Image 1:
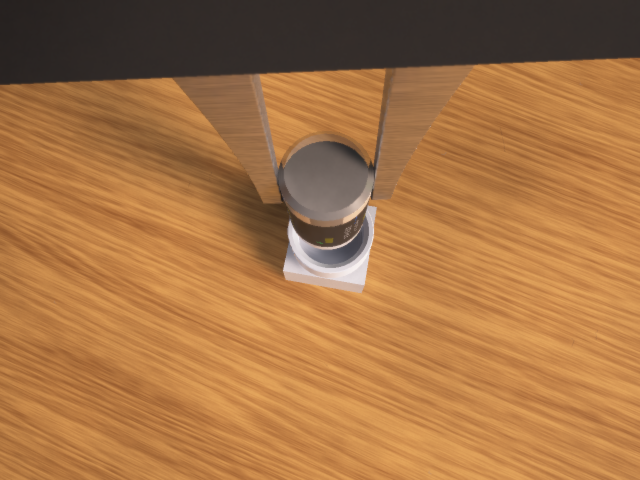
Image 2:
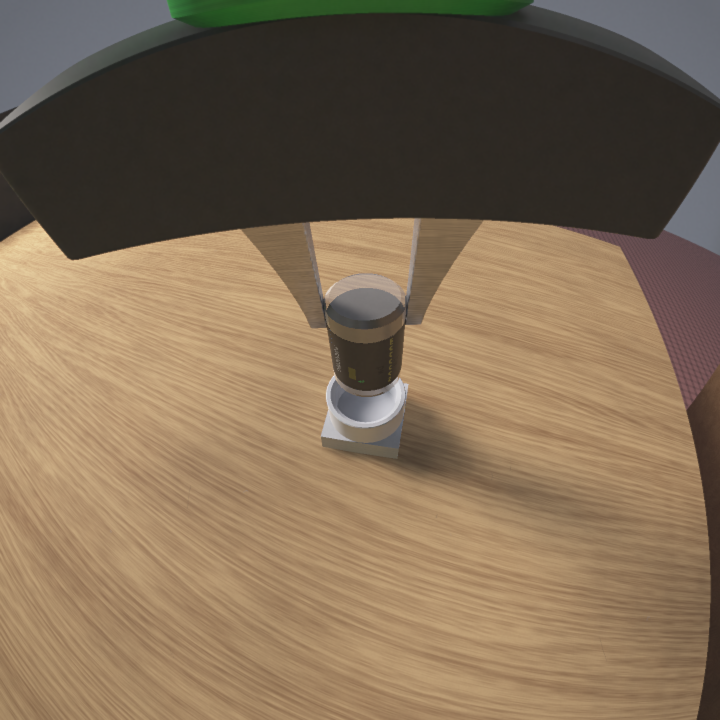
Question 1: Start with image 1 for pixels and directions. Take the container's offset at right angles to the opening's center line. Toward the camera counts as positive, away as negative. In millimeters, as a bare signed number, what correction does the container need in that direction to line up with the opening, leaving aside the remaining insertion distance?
1.3
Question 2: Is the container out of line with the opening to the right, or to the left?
left
